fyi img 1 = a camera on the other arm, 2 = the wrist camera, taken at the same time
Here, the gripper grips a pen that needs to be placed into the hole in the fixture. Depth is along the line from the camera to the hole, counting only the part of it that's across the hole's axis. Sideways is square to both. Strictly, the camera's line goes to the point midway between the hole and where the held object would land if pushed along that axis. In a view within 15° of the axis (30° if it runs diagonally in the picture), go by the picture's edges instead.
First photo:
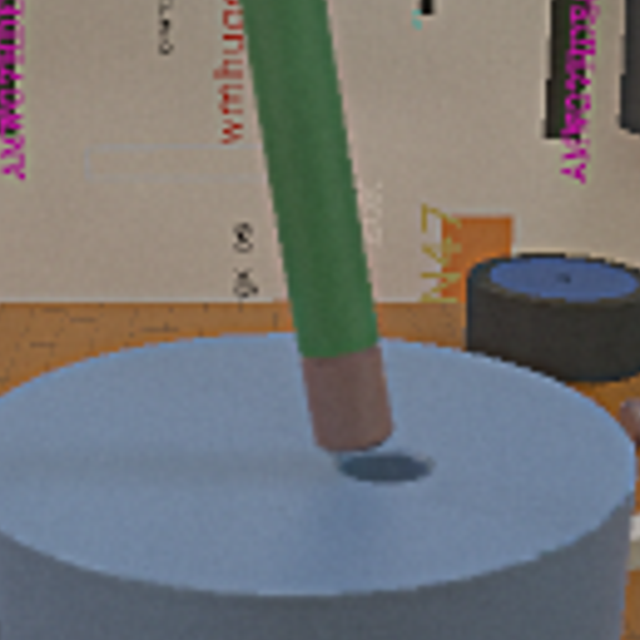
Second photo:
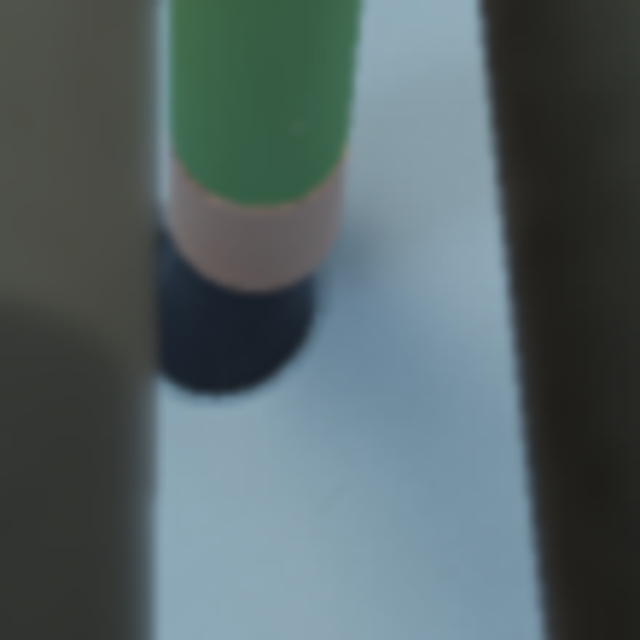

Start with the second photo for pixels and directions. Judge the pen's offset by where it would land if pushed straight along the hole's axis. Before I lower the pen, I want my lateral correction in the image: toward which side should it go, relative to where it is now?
The left.

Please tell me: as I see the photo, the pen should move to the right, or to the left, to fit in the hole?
To the left

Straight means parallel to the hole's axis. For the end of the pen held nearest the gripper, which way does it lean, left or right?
right

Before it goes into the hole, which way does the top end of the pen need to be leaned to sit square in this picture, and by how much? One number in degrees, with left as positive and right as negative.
10°

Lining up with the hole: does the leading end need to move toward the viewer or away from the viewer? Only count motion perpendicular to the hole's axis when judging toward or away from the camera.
toward

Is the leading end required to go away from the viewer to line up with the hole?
no
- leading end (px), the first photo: (355, 443)
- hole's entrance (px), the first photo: (384, 463)
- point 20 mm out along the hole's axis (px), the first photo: (389, 308)
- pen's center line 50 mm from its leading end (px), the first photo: (287, 32)
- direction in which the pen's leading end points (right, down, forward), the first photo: [0.13, 0.93, 0.34]
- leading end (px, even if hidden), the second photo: (253, 209)
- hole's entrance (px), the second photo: (219, 292)
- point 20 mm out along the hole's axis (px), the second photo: (149, 151)
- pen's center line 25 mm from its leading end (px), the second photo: (264, 11)
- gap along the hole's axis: 0.34 cm
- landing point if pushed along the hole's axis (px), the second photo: (264, 233)
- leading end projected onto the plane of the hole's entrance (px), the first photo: (355, 469)

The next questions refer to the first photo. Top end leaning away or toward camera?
away

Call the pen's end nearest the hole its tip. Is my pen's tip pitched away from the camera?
No.
